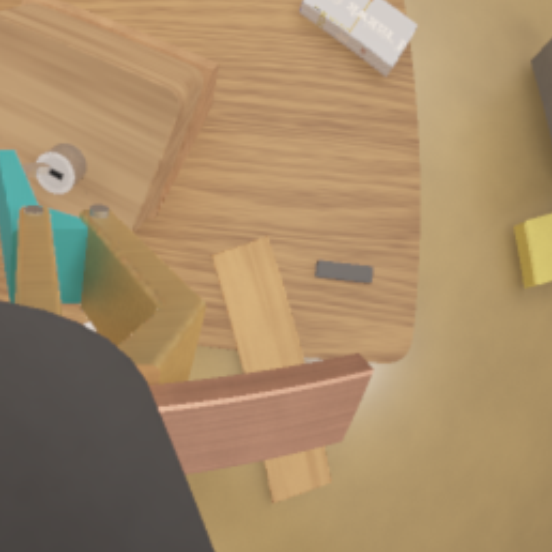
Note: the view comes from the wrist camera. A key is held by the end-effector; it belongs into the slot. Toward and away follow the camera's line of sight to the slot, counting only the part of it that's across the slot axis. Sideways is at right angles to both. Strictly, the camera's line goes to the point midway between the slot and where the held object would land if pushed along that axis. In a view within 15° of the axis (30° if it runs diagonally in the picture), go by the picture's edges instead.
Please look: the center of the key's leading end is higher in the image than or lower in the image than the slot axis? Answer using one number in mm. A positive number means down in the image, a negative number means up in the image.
-3.3
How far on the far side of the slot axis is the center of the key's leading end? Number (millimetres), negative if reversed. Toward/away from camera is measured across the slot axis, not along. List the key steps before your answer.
Tip at [47, 167], slot at [54, 173]
Gap along the axis ≈ 11.7 mm
Pushed straight in, it lands at [62, 157]
Its miss has a component of 16.0 px closer to the camera
Scale that way ≈ 2.09 px/mm
Offset = 16.0 / 2.09 = 7.7 mm
Answer: -7.7
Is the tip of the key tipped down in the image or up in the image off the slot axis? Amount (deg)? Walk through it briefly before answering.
Tip at [47, 167]
10 mm back along its center line: [30, 171]
If it were straight, that would be at [34, 177]
The difference has a component of 7.9 px up in the image
At about 2.79 px/mm, that's 7.9 / 2.79 = 2.8 mm
Its tail end leans asin(2.8 / 10) = 16° that way, so its tip points down in the image
Answer: Down, 16°
